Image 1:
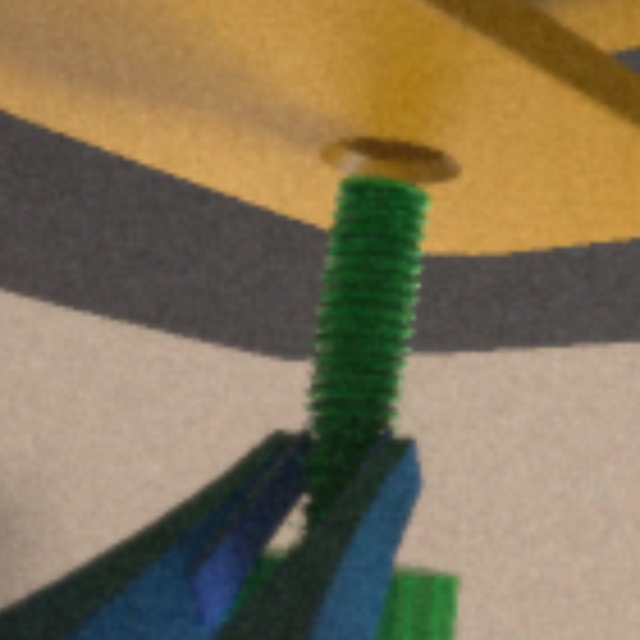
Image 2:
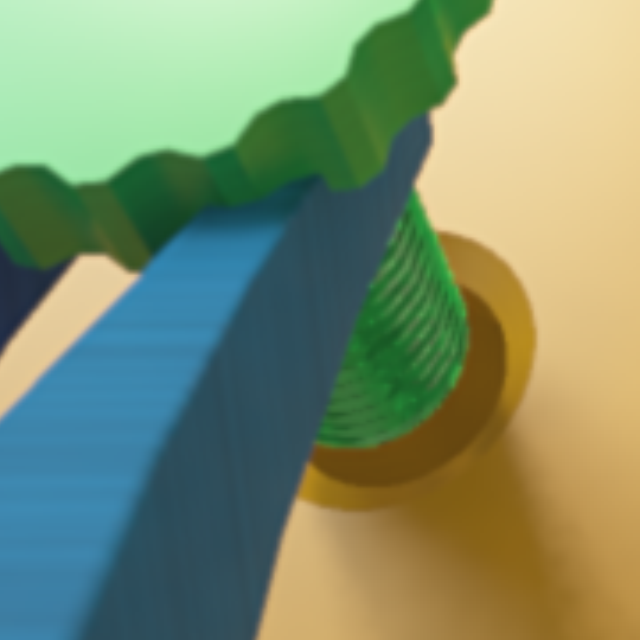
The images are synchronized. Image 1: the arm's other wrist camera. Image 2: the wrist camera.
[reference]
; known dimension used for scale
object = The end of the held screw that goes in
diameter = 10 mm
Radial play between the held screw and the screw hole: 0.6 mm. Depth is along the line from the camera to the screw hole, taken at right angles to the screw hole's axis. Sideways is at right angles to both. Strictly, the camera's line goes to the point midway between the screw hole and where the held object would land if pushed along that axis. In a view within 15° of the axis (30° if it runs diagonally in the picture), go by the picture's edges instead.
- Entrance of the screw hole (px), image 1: (390, 162)
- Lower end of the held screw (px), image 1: (384, 189)
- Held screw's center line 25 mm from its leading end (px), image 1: (348, 439)
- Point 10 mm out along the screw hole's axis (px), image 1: (380, 258)
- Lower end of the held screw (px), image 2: (370, 355)
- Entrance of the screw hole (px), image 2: (389, 364)
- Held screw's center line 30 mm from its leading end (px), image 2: (229, 65)
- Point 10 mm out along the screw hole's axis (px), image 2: (339, 281)
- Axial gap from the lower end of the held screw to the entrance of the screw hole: 3 mm
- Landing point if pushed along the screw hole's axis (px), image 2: (385, 380)
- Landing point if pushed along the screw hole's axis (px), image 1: (388, 160)

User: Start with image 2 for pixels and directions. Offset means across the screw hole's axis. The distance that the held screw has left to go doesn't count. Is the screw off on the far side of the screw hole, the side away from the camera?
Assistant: No

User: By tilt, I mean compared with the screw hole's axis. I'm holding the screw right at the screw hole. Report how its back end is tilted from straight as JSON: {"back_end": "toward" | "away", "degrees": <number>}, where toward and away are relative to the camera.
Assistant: {"back_end": "toward", "degrees": 2.2}

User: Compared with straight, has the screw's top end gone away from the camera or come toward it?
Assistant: Toward

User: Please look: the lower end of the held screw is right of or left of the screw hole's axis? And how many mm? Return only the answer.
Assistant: Left, 1 mm
